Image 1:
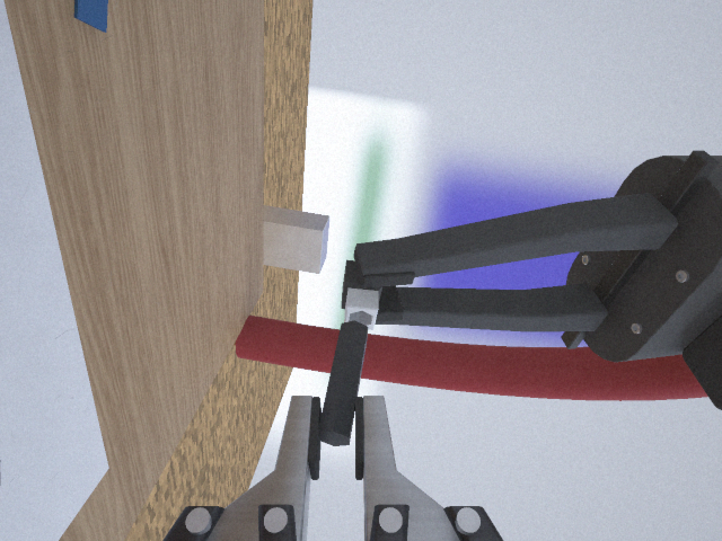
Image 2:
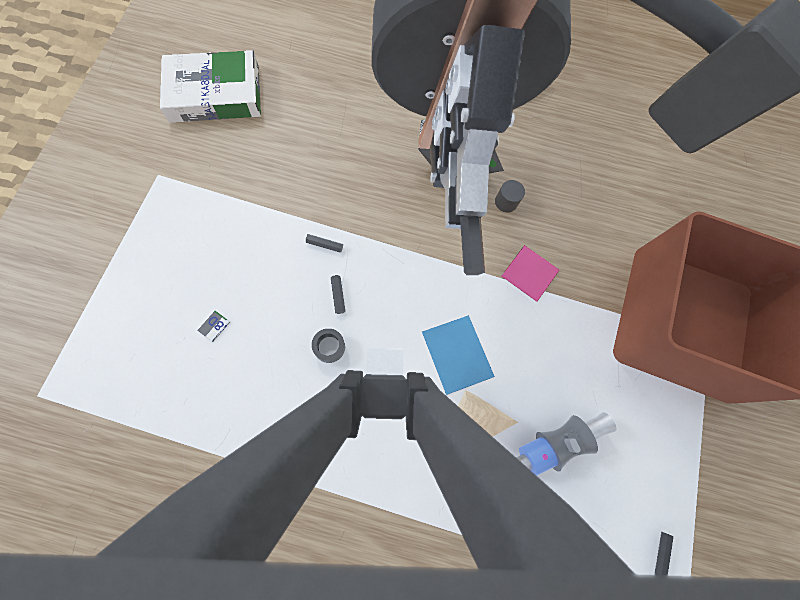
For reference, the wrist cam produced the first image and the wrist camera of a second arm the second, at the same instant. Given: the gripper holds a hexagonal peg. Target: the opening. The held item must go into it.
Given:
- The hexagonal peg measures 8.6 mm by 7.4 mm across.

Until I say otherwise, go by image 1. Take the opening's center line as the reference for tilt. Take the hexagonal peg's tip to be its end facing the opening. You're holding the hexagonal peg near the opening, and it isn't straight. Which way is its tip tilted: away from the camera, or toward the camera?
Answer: toward
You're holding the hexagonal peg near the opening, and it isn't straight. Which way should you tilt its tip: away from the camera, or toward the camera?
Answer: away
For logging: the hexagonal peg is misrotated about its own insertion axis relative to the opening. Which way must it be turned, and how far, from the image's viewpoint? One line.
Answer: clockwise 6 degrees
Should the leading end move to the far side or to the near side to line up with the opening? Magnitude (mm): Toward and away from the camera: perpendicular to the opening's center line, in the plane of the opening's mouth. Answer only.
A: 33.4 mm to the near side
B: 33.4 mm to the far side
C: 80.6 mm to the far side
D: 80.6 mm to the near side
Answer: B
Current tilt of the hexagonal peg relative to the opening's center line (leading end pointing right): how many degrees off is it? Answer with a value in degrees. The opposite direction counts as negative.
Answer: 7
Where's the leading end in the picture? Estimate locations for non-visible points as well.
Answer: (354, 329)
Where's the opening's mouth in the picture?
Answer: (360, 319)
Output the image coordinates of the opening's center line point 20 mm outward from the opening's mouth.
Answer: (359, 364)
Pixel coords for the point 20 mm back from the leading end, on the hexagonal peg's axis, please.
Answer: (342, 395)
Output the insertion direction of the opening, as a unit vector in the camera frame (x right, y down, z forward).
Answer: [0.03, -0.71, 0.70]
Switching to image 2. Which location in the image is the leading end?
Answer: (474, 272)
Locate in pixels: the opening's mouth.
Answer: (385, 348)
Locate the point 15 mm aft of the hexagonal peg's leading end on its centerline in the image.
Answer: (471, 236)
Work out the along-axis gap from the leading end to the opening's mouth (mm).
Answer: 30.5 mm
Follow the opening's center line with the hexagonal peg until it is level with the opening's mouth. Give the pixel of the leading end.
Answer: (474, 352)
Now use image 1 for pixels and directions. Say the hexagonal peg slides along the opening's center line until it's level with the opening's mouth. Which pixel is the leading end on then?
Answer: (357, 253)
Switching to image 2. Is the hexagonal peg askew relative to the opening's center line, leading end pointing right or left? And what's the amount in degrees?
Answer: Right, 3 deg
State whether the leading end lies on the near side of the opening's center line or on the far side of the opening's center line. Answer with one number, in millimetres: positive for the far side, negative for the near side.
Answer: 8.0
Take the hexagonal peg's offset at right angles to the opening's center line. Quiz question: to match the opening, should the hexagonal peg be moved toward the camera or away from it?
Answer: Toward it
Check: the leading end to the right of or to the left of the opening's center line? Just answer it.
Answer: Right
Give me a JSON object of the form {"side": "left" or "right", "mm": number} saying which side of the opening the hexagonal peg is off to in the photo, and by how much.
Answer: {"side": "right", "mm": 32.5}
